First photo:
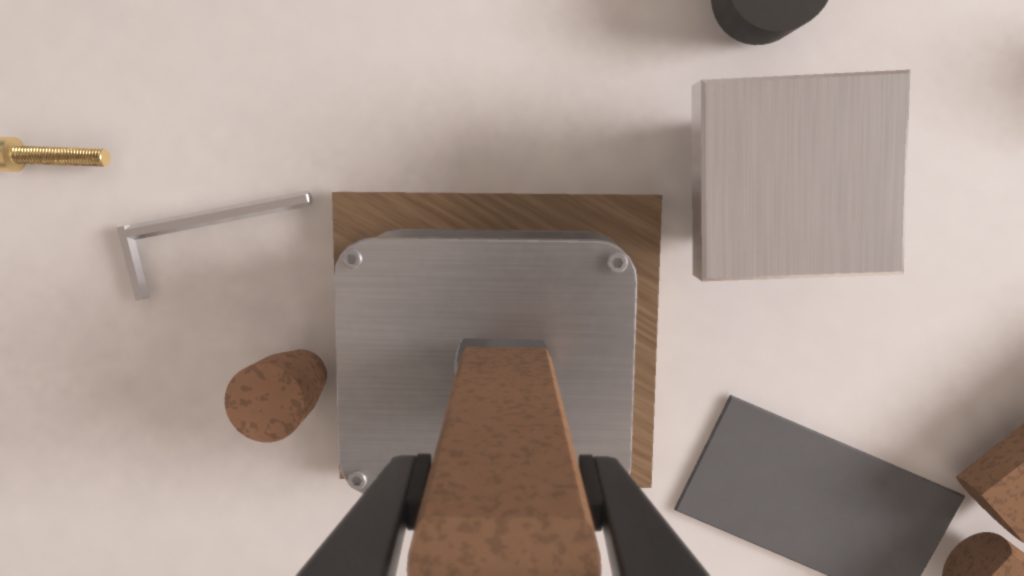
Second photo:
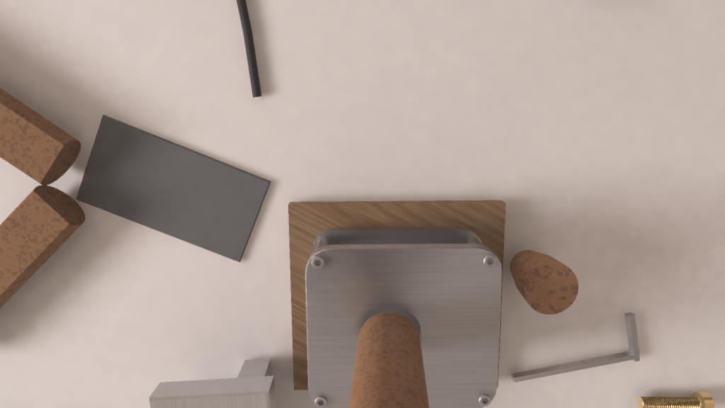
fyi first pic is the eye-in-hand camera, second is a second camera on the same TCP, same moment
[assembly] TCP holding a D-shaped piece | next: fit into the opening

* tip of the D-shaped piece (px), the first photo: (505, 374)
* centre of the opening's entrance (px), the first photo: (502, 367)
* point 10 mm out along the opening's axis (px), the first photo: (500, 376)
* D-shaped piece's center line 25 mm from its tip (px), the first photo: (505, 401)
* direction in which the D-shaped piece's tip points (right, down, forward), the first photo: [-0.01, -0.14, 0.99]
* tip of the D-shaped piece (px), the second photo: (389, 341)
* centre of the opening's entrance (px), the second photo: (390, 336)
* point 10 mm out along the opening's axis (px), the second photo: (392, 347)
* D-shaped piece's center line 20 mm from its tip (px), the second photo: (389, 364)
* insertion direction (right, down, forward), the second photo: [-0.01, -0.17, 0.98]
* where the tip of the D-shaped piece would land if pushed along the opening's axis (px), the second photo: (388, 335)
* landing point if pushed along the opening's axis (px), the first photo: (506, 368)

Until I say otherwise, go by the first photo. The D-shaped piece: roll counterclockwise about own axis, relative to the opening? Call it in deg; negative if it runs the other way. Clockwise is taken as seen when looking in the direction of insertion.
0

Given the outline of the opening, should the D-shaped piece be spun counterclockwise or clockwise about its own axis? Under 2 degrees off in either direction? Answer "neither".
neither

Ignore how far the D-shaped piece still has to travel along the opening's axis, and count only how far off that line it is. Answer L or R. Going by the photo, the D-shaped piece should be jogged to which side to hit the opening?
L

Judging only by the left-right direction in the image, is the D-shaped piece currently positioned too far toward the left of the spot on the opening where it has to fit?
No

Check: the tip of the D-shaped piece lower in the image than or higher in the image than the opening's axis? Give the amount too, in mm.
0.4 mm lower

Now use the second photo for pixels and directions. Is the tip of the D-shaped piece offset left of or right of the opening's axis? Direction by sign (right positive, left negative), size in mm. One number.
-1.1

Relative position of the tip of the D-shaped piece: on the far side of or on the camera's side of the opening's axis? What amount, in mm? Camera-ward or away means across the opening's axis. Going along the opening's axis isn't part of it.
0.6 mm to the camera's side
